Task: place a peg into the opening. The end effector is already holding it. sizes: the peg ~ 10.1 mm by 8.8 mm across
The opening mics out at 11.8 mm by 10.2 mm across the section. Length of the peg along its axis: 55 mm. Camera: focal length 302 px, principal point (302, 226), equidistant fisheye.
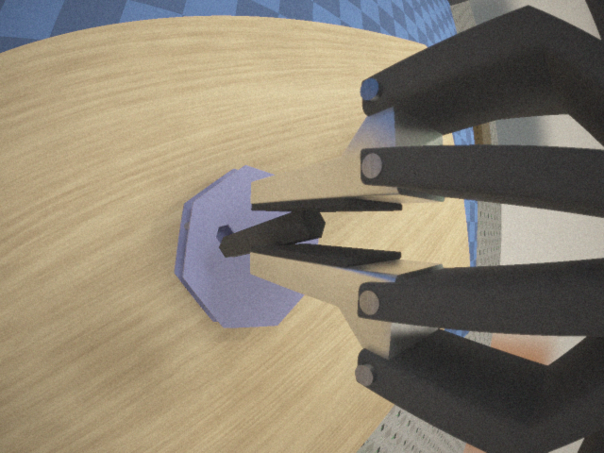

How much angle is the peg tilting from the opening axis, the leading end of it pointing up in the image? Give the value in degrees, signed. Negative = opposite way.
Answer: -11
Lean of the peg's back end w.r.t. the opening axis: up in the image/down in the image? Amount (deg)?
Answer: up, 11°
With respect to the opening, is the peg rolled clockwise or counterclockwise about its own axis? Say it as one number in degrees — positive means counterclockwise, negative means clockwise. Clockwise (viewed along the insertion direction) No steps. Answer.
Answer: -13
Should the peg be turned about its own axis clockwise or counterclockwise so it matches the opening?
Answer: counterclockwise
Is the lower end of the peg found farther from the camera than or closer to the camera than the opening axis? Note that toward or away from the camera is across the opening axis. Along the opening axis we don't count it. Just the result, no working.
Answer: closer
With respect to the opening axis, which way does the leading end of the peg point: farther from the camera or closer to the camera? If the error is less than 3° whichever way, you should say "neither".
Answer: farther
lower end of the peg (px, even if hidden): (228, 247)
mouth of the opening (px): (225, 235)
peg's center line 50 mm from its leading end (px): (302, 225)
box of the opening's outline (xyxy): [216, 225, 234, 244]
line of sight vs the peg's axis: 27°
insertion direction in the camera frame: [-0.68, -0.01, 0.74]
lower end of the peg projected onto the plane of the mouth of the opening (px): (198, 242)
